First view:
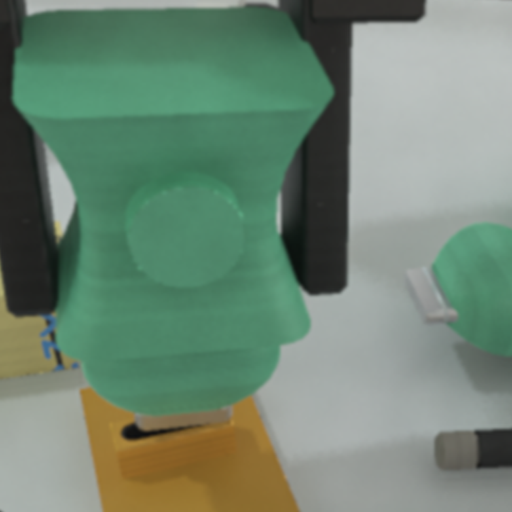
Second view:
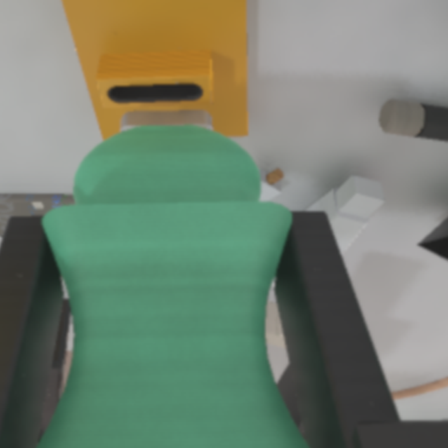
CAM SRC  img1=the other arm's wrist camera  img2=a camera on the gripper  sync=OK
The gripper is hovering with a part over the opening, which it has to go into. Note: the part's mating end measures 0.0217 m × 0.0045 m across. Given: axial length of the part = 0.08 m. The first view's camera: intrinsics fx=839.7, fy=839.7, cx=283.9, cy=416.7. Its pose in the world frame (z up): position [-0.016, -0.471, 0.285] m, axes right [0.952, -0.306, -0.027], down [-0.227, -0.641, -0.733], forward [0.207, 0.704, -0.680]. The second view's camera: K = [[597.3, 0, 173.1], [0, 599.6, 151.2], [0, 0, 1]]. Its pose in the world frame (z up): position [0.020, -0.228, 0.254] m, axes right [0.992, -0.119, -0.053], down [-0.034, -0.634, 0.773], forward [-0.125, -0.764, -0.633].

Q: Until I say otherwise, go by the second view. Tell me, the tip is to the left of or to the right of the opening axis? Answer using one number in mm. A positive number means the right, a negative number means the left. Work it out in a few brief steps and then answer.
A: Tip at (166, 116), opening at (154, 93)
Gap along the axis ≈ 3.9 mm
Pushed straight in, it lands at (167, 104)
Its miss has a component of 13.5 px to the right
Scale that way ≈ 4.14 px/mm
Offset = 13.5 / 4.14 = 3.3 mm
=> +3.3

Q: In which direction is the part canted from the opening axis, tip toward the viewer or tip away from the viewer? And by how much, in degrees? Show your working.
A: If it were straight, the part would be seen about 47° from end-on
It's seen about 50° from end-on
Its back end leans 50 - 47 = 3° away from the viewer, so its tip points toward the viewer
=> 3° toward

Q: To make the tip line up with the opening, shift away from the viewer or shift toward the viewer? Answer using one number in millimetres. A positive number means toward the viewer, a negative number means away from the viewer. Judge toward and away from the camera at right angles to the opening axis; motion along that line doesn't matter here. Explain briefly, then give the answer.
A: The second view: tip at (166, 116), opening at (154, 93)
The first view: tip at (184, 419), opening at (171, 423)
Let g be the gap along the axis, d the offset away from the second view's camera, and s the offset to the right in the second view
s ≈ 3.3 mm
In the second view it looks 5.1 mm out along the axis: 0.71 g + 0.7 d - 0.01 s = 5.1
In the first view it looks 0.4 mm out along the axis: 0.74 g - 0.67 d - 0.06 s = 0.4
Solving: g = 3.9 mm, d = 3.4 mm
=> +3.4

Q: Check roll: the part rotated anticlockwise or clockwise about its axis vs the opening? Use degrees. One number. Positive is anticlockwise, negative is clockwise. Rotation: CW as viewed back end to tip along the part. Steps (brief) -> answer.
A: Across its tip, its midline runs from (124, 117) to (208, 115)
Matched to the opening, that would run from (124, 119) to (208, 112)
So it's rolled about 6° clockwise
=> -6
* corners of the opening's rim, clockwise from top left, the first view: (123, 426), (214, 406), (219, 419), (126, 440)
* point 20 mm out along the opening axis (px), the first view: (160, 355)
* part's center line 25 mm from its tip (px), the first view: (180, 332)
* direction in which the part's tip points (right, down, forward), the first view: [-0.05, 0.71, 0.70]
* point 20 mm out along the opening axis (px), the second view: (148, 158)
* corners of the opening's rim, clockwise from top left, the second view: (108, 87), (199, 84), (200, 98), (112, 101)
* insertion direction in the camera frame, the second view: [0.05, -0.77, 0.63]
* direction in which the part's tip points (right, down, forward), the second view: [-0.02, -0.80, 0.59]
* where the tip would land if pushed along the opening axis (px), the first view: (186, 432)

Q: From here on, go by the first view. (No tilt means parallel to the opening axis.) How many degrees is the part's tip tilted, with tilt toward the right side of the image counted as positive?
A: -4°

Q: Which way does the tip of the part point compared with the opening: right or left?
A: Left

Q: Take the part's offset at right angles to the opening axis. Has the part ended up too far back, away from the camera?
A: No

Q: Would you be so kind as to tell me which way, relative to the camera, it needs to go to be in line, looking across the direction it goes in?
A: Away from the camera
